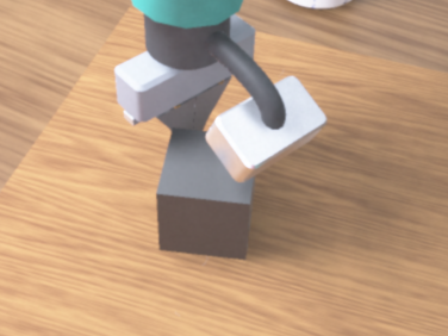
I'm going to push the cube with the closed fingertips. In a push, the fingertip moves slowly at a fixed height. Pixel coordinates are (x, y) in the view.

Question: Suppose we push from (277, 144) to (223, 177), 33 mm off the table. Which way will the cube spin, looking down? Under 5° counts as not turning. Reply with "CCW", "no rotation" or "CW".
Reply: no rotation

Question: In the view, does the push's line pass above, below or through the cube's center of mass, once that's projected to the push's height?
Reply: Through it

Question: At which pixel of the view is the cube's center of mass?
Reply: (208, 193)
